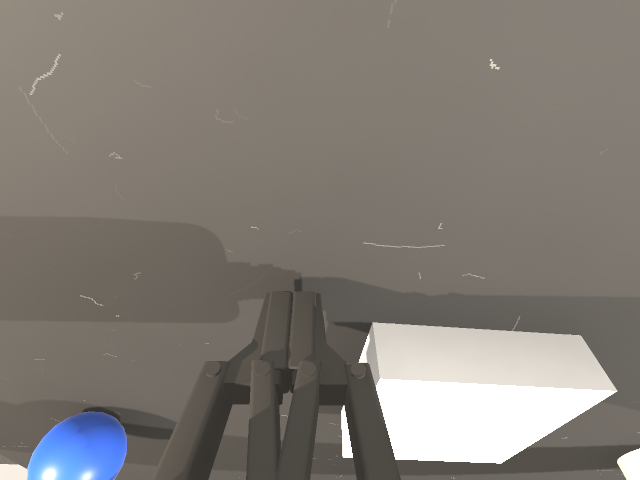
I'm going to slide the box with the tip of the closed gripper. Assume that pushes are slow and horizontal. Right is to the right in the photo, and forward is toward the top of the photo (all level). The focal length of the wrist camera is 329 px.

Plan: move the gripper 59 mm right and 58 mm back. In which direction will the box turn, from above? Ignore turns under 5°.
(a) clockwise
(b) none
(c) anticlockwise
a

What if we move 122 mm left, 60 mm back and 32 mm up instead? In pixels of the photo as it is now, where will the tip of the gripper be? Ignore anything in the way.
(24, 445)

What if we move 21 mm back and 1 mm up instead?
(296, 337)

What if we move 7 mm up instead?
(292, 321)

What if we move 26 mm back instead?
(297, 340)
